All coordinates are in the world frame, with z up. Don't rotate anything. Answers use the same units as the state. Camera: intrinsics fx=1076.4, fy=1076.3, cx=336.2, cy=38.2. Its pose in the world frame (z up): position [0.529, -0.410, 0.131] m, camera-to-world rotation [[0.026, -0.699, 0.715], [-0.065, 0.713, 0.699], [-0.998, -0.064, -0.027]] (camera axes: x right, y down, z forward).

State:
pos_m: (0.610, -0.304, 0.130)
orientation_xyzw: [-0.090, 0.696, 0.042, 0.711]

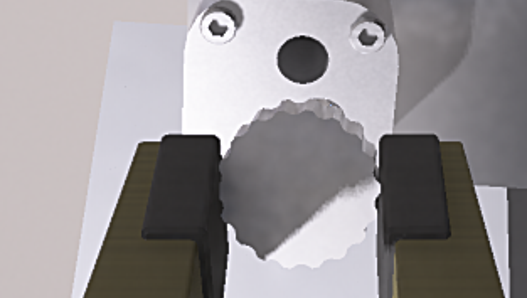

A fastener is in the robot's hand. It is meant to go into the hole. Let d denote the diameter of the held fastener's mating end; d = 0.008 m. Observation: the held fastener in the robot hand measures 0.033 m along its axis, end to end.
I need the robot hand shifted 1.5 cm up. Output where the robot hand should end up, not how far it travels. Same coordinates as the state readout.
(0.610, -0.304, 0.145)
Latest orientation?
[-0.090, 0.696, 0.042, 0.711]
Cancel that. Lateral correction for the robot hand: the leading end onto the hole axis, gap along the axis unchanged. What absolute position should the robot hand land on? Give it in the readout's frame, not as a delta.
(0.611, -0.306, 0.133)
